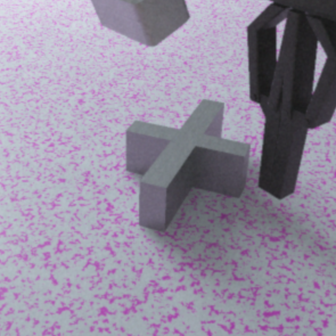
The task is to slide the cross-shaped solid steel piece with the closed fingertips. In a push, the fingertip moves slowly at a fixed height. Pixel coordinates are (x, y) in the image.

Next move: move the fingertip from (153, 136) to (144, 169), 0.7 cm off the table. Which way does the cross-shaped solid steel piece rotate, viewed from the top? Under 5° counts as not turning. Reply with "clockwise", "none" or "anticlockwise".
anticlockwise
